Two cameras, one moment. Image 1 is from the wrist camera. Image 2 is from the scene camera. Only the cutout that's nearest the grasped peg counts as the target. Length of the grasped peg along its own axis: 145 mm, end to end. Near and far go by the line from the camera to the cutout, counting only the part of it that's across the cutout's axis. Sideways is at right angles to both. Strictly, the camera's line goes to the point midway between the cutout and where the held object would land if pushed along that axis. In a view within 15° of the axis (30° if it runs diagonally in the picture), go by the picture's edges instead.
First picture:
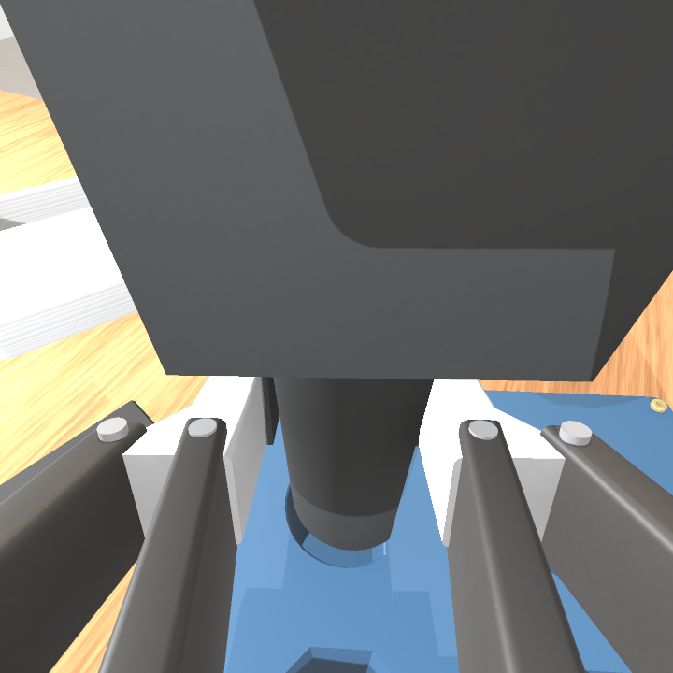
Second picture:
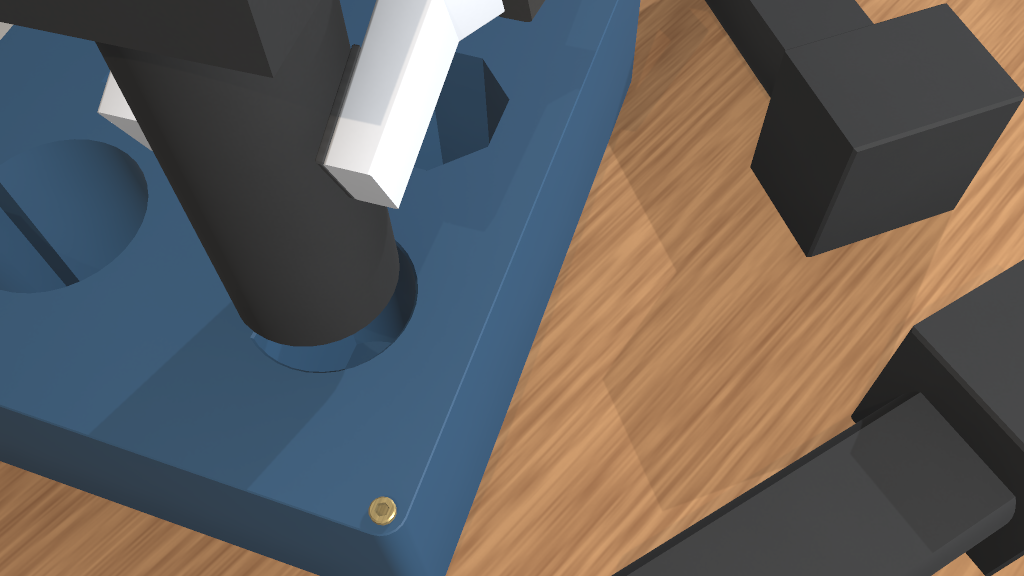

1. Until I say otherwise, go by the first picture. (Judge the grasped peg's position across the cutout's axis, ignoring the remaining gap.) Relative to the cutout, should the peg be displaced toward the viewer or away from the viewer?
Toward the viewer
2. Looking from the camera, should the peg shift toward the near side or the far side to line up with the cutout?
Near side
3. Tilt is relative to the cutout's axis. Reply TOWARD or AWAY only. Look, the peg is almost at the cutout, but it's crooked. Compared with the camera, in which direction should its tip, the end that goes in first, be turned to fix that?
TOWARD
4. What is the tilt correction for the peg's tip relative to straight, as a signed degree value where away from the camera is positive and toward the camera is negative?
-2°
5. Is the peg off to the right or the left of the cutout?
It's off to the right.
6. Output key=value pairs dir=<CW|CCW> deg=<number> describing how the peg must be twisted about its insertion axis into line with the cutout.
dir=CW deg=2
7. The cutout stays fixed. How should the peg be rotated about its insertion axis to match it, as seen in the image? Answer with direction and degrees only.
clockwise 2 degrees
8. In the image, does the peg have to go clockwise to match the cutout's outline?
Yes.
